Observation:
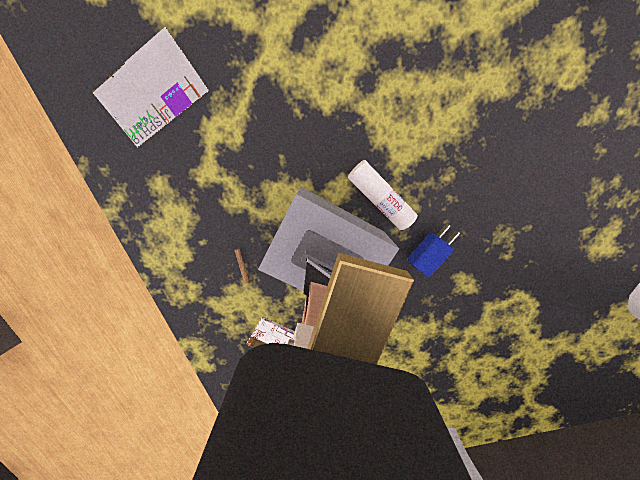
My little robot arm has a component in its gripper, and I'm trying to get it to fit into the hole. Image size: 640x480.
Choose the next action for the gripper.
Turn the component 11 deg counterclockwise, as seen from its rear end. Shift the component 1 mm right and 2 mm farther from the camera. Then push it straight in.
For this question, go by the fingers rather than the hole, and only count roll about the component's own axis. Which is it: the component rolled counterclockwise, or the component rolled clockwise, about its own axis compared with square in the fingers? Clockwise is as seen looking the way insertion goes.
Clockwise
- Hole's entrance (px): [321, 266]
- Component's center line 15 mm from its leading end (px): [320, 275]
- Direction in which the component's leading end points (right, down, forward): [0.00, -0.31, 0.95]
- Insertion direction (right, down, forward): [0.00, -0.31, 0.95]
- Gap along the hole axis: 5 mm
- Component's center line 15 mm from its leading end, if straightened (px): [320, 275]
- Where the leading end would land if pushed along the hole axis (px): [320, 264]
